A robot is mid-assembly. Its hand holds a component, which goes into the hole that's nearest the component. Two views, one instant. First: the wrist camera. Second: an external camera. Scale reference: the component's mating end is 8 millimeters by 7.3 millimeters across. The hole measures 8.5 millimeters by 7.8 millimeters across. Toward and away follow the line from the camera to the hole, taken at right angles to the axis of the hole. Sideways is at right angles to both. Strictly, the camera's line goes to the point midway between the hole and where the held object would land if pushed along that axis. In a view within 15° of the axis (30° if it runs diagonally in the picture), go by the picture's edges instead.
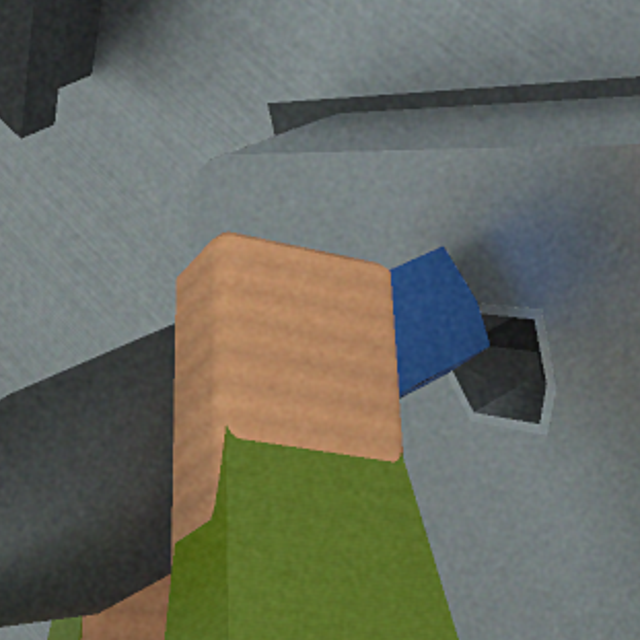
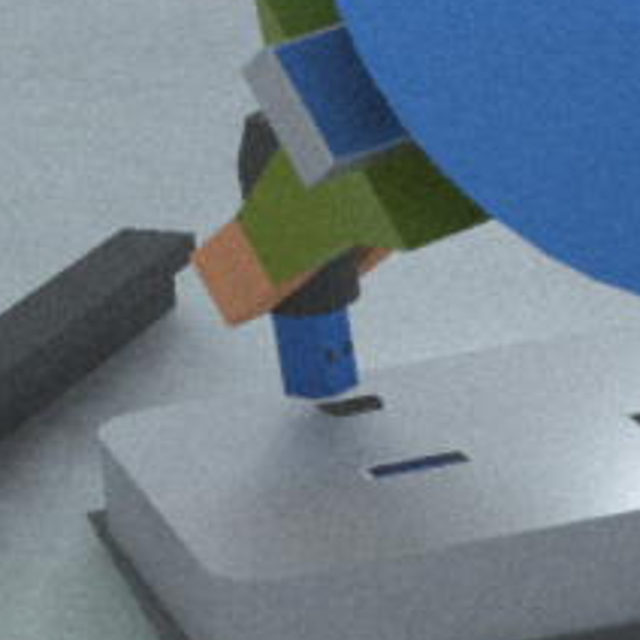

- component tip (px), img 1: (443, 313)
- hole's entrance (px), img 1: (496, 366)
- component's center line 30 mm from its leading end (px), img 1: (78, 490)
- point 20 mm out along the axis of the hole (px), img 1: (287, 486)
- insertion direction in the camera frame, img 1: [0.76, -0.30, 0.58]
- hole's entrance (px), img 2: (352, 406)
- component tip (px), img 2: (325, 389)
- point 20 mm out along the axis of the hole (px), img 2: (337, 260)
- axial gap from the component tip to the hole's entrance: 1.7 mm
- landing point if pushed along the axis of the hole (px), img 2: (326, 401)
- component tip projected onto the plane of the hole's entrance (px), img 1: (458, 305)
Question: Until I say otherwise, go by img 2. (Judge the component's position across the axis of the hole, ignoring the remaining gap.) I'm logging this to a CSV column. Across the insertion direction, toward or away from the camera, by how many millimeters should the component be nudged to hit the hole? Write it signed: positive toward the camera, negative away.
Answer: 3.6
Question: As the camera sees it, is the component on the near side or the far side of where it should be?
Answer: the far side
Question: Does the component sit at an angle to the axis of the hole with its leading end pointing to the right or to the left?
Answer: right
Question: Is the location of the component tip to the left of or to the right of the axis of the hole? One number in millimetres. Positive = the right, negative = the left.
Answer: -3.4
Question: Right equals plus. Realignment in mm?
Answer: 3.4 mm
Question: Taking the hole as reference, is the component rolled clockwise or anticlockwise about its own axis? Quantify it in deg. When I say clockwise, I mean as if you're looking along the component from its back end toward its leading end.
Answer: anticlockwise, 30 deg
